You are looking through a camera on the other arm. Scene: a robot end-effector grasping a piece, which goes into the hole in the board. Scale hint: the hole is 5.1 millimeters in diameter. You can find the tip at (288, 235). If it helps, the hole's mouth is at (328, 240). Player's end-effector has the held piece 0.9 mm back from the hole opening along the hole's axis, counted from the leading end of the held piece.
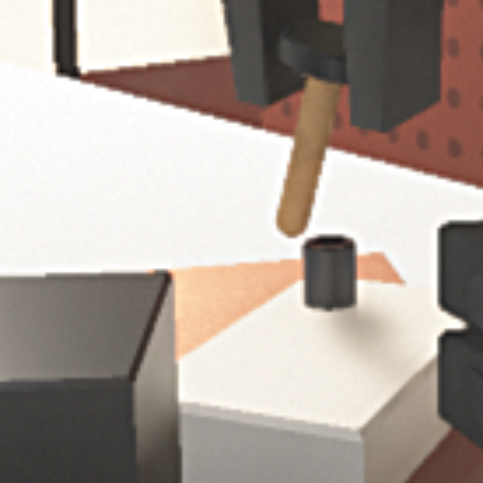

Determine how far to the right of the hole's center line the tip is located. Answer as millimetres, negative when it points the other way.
-5.4
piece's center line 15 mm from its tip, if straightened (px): (285, 127)
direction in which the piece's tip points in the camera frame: [-0.22, 0.93, 0.30]
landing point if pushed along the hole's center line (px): (289, 241)
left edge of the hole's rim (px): (310, 241)

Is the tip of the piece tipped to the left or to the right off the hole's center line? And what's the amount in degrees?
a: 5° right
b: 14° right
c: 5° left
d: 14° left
d

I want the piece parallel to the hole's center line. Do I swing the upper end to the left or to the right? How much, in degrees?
14° left
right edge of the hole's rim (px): (347, 240)

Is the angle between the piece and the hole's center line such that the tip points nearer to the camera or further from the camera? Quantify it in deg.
12° further
